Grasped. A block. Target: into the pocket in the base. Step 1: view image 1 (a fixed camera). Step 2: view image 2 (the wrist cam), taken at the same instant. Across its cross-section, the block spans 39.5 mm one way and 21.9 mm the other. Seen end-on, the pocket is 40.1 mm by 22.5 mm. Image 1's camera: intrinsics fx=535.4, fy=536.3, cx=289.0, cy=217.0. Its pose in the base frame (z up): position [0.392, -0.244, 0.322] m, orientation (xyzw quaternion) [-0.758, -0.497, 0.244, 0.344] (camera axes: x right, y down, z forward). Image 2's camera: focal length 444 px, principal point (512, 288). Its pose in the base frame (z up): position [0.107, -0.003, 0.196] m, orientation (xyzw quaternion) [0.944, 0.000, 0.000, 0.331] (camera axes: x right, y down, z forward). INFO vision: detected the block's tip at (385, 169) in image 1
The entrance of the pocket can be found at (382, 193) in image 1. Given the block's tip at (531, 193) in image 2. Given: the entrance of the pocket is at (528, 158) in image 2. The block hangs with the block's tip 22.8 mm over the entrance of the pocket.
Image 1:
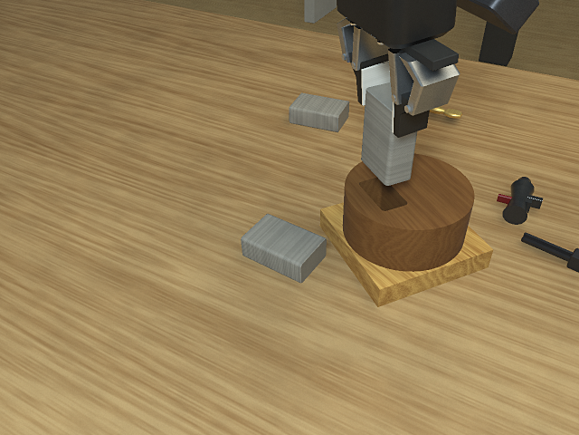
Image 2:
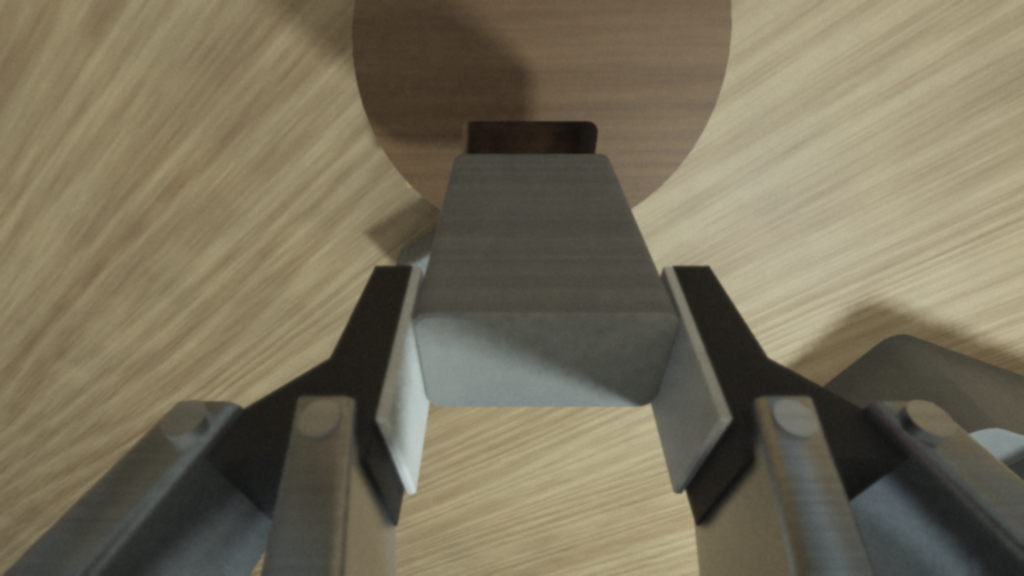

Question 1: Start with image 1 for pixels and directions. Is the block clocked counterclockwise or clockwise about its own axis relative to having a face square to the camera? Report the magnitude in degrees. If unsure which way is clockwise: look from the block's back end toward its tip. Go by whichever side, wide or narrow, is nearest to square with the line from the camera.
counterclockwise, 34°
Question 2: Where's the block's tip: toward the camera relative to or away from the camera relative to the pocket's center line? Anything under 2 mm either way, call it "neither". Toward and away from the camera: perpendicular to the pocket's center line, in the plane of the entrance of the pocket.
neither
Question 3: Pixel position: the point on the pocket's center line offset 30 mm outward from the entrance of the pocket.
(386, 161)
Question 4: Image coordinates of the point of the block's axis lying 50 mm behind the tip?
(391, 109)
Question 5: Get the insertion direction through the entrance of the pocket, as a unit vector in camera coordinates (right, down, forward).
[0.03, 0.76, 0.64]
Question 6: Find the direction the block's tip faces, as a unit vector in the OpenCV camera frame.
[0.03, 0.76, 0.64]
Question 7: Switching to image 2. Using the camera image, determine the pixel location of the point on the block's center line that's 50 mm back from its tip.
(540, 324)
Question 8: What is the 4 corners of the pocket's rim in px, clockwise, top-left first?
(459, 121), (599, 121), (590, 192), (464, 192)
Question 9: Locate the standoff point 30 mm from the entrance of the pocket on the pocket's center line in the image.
(531, 206)
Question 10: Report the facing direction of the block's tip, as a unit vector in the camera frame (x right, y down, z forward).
[0.00, -0.63, 0.78]
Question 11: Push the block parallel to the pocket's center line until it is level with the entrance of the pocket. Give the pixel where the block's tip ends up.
(528, 158)
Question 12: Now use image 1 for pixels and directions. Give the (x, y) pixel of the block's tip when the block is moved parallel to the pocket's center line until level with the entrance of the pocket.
(382, 193)
